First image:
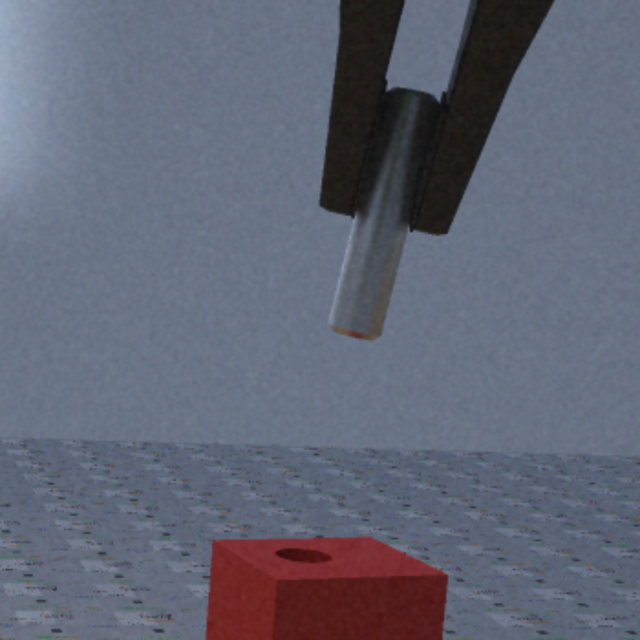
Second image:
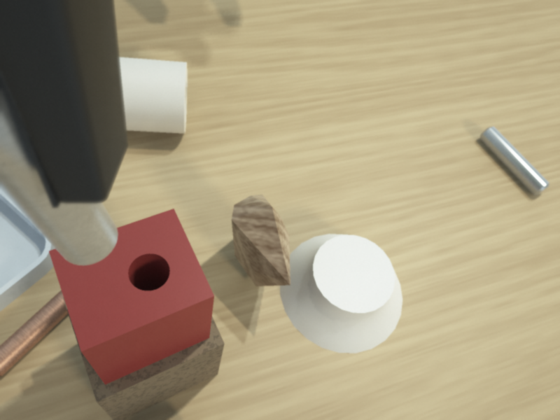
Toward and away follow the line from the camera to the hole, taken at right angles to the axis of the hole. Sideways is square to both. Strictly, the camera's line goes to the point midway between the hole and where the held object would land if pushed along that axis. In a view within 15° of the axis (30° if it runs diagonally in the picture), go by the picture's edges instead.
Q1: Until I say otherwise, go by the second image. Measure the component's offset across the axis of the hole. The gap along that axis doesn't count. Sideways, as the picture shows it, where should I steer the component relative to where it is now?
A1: Further right
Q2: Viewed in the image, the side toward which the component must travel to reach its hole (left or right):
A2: Right
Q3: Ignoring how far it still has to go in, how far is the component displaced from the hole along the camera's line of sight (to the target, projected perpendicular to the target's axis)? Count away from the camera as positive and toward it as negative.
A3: -10.1 mm
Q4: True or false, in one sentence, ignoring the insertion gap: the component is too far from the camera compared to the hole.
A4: False, it is not too far from the camera.
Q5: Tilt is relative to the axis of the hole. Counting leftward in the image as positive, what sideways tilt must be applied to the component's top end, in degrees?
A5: -9°
